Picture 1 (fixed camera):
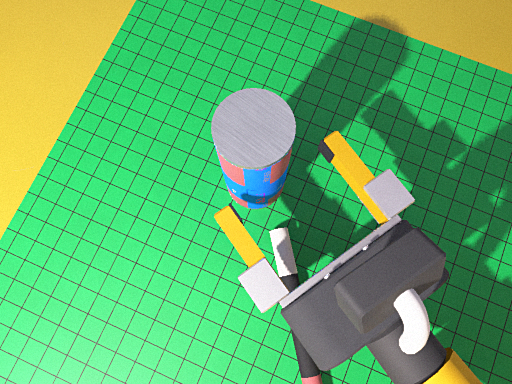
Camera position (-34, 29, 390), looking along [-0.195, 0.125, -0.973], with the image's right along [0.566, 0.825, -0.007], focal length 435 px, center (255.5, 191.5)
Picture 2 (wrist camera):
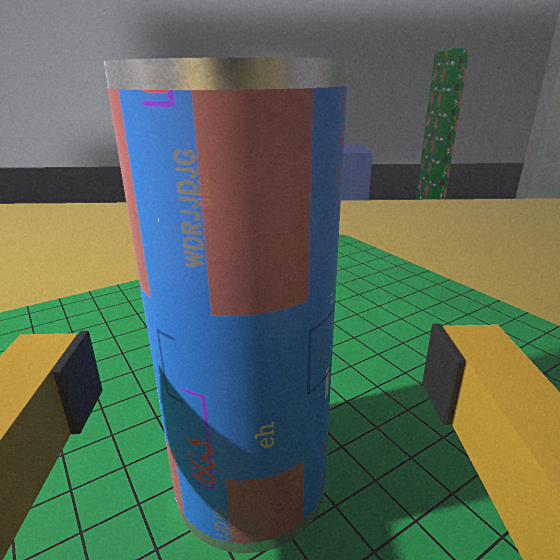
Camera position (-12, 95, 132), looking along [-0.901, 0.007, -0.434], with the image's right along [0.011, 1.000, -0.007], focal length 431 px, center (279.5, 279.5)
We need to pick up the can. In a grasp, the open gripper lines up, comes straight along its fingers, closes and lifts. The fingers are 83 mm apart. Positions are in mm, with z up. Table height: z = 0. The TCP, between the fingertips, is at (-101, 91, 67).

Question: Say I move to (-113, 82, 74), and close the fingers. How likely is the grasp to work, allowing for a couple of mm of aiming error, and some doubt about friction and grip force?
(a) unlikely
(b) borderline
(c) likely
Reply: b

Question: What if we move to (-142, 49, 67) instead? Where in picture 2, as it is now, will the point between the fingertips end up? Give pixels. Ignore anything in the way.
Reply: (142, 286)

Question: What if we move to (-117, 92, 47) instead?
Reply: (269, 380)
